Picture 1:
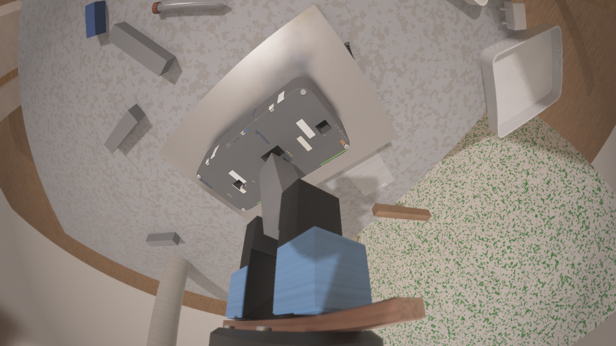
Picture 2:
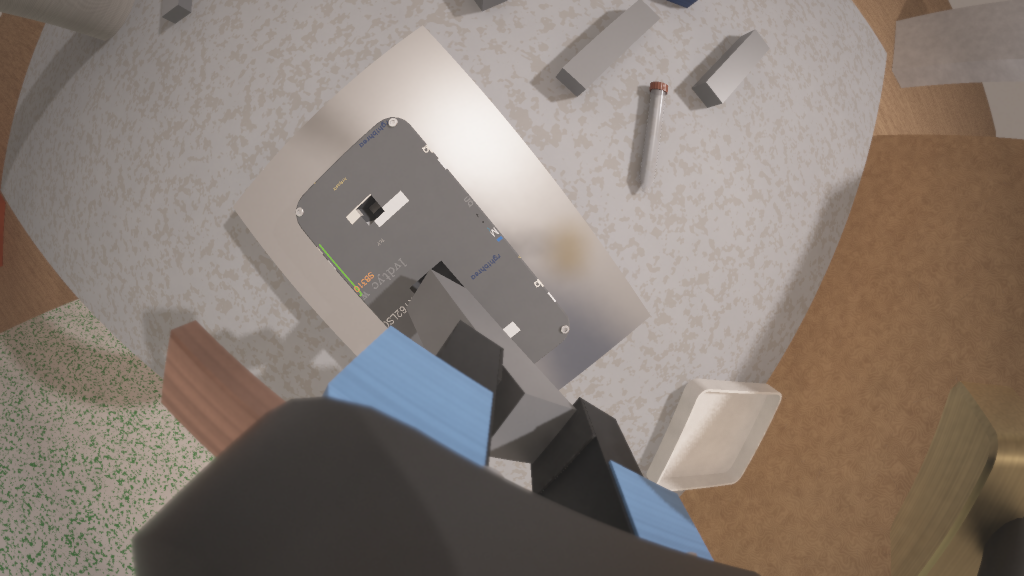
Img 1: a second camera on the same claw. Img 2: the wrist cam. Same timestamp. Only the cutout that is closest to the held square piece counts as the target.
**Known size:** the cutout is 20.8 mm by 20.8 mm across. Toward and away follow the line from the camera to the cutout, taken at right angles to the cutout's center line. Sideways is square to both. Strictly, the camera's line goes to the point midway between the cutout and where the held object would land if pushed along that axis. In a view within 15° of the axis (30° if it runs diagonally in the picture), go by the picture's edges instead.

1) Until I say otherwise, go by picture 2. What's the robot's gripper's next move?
Swing the held square piece's rear end 21° to the left and 2° toward the viewer, pivoting on its tip. Twist it 16° clockwise, as seen from its rear end. Then guide it straight in.
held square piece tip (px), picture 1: (275, 168)
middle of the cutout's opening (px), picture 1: (276, 158)
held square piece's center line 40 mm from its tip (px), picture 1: (280, 187)
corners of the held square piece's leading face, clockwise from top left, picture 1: (271, 152), (292, 164), (279, 183), (259, 172)
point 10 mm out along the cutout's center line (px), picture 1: (275, 165)
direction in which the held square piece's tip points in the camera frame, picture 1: [-0.24, -0.35, 0.91]
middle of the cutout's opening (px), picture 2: (439, 290)
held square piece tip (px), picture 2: (436, 298)
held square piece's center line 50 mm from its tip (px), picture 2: (476, 357)
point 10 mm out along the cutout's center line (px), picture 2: (437, 295)
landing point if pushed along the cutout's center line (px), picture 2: (439, 290)
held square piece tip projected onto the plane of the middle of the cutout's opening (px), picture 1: (276, 158)
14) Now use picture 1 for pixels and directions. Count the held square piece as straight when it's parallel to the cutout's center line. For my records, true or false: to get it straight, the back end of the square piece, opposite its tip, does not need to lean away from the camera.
False
